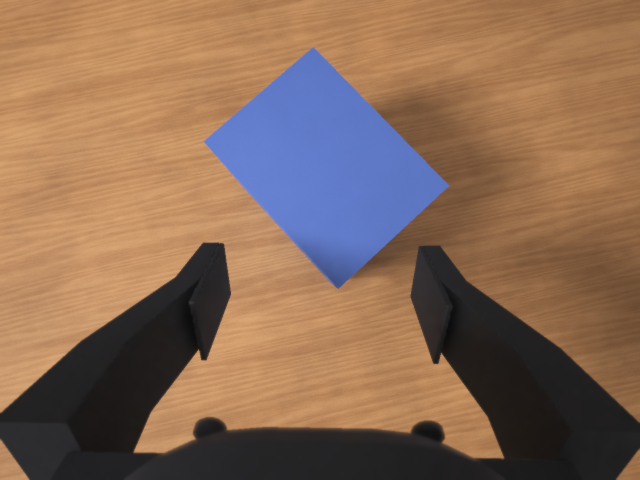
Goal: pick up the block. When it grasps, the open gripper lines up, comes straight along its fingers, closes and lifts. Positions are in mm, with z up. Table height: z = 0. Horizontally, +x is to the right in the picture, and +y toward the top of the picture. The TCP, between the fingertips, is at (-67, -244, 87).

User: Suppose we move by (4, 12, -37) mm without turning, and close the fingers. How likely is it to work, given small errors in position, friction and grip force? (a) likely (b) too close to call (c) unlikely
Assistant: c
